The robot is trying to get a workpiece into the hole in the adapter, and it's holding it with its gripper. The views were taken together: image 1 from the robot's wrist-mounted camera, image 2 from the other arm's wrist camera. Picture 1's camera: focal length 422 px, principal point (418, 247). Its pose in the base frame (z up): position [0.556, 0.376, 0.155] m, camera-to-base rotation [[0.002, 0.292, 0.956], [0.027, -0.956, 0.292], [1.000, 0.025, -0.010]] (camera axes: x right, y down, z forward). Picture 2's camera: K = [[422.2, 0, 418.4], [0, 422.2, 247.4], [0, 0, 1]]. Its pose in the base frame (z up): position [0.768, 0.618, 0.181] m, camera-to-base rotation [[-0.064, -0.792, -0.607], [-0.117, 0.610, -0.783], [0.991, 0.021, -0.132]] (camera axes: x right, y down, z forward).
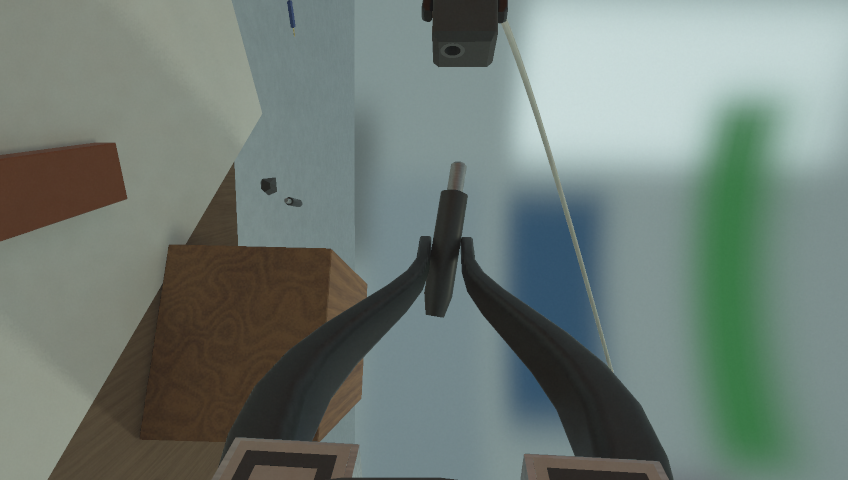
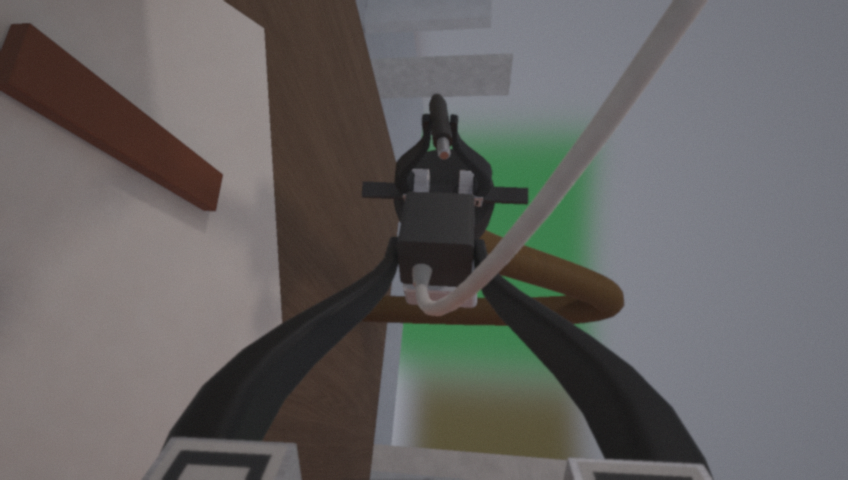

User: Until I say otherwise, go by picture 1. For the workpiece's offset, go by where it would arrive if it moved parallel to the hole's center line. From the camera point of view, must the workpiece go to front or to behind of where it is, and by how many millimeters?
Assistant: To behind, 3.9 mm
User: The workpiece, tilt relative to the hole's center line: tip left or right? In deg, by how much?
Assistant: Right, 8°
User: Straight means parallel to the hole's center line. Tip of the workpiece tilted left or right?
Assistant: Right
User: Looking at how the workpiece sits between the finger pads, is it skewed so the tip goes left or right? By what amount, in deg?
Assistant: Right, 8°
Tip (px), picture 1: (459, 163)
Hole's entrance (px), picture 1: (452, 50)
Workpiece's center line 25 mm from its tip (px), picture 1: (447, 234)
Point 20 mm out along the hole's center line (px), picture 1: (451, 101)
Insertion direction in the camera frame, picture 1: [0.04, -0.99, 0.15]
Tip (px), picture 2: (444, 155)
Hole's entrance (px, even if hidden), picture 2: (428, 216)
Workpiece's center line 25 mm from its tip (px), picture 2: (440, 125)
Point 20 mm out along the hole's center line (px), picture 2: (432, 182)
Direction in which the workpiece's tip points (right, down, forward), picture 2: [0.03, 0.72, -0.69]
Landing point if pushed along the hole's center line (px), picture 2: (437, 224)
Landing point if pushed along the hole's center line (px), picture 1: (461, 43)
